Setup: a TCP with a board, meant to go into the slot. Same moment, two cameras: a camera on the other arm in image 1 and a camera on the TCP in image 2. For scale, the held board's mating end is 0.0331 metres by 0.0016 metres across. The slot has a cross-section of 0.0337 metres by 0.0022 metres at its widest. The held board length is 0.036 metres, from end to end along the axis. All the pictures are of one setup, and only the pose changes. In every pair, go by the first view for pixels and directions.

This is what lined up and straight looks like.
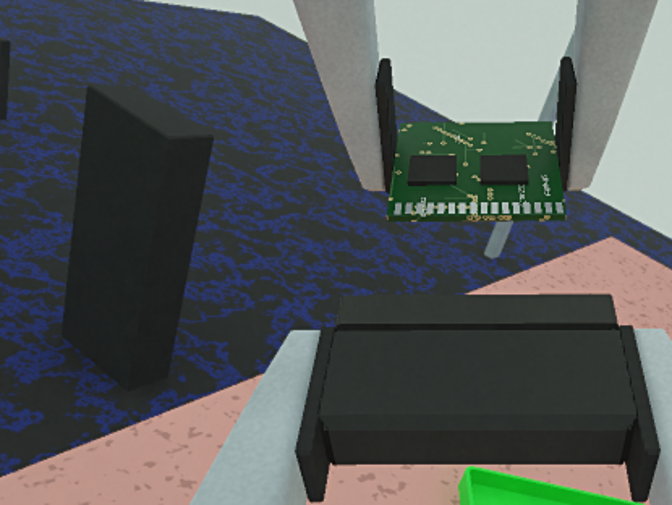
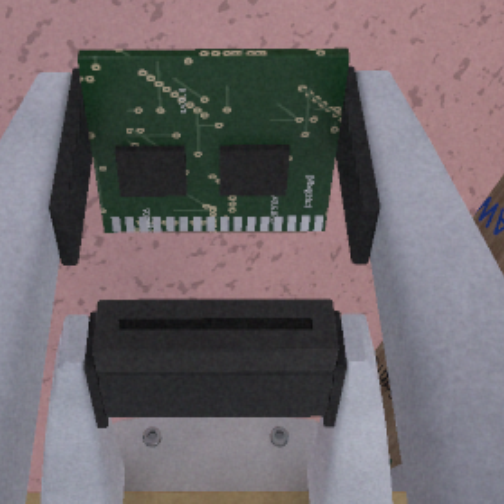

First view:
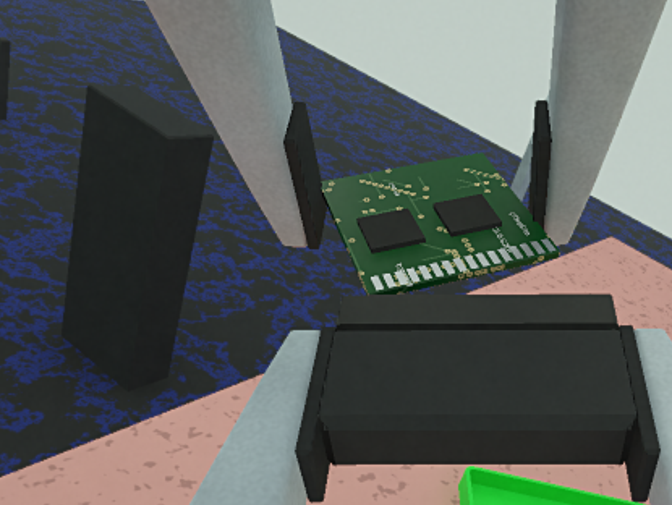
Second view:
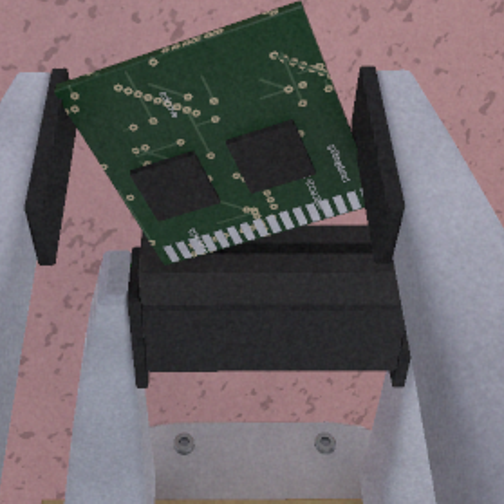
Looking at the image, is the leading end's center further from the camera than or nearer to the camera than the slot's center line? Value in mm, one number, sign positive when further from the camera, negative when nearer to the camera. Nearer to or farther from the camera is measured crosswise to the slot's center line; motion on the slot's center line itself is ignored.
-3.0
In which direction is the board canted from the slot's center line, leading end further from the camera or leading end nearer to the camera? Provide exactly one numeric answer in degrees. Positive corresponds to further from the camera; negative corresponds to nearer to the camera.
-1
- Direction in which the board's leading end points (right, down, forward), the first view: [0.35, 0.64, -0.68]

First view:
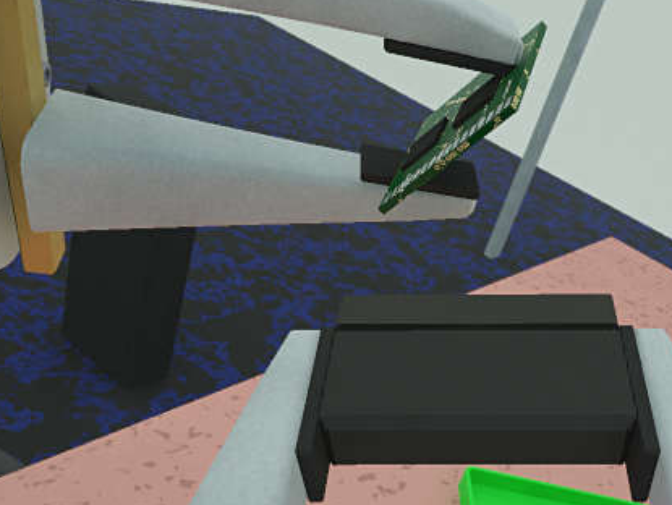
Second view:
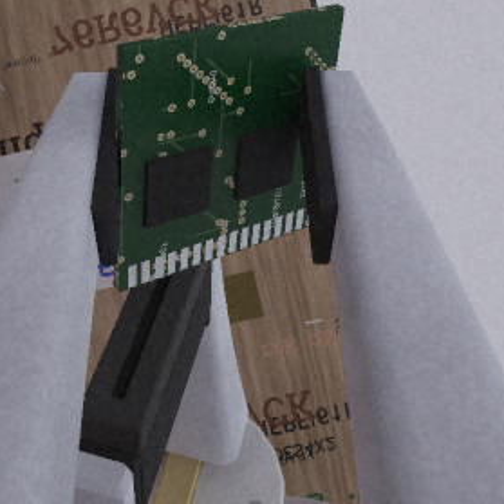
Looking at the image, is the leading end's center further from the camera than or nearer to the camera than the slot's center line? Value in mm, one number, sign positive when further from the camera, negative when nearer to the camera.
-12.6
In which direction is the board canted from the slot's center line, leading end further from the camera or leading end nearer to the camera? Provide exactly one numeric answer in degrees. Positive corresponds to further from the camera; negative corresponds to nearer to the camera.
0
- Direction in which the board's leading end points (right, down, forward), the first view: [-0.21, 0.68, -0.71]

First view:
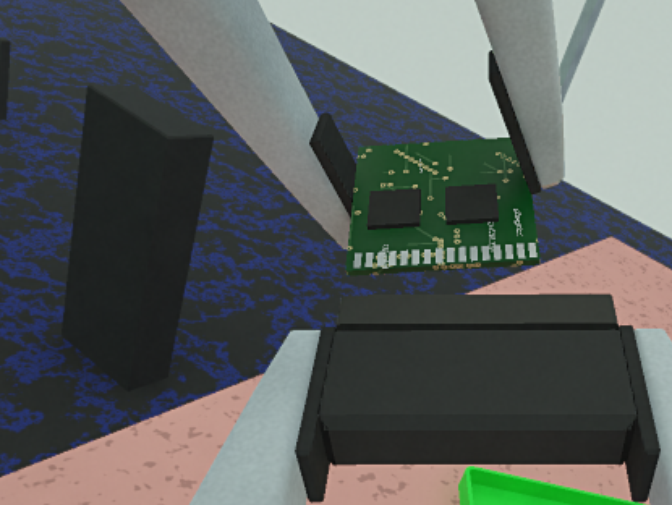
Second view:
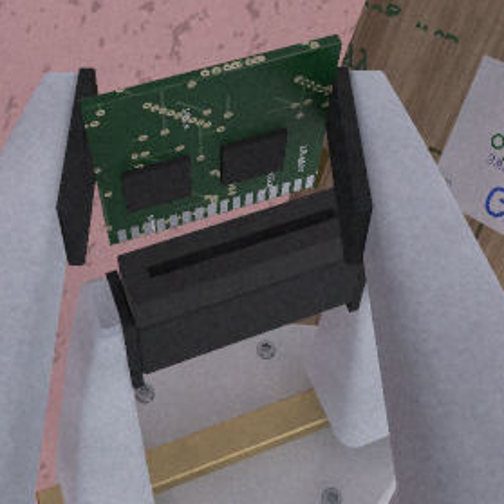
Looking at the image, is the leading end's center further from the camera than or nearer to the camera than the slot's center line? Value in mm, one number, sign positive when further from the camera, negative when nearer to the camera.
-0.2
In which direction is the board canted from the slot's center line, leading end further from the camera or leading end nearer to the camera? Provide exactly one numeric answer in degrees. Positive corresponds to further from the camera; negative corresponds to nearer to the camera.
+6
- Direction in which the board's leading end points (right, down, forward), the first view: [0.03, 0.76, -0.65]

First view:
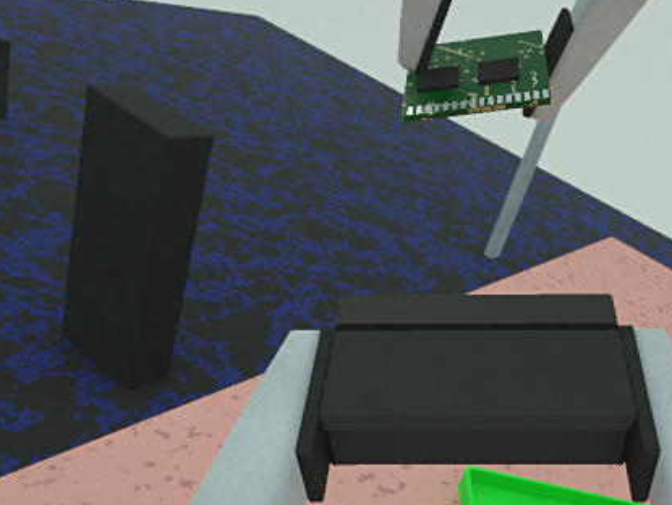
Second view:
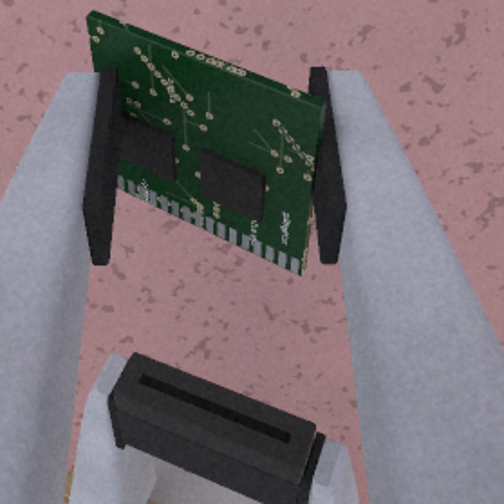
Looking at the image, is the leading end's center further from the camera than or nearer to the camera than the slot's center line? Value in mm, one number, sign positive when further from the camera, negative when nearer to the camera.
-2.2
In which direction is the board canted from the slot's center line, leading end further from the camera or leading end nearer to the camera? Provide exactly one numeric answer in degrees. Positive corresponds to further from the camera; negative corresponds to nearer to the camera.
+1
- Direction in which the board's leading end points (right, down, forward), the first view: [-0.01, 0.71, -0.70]
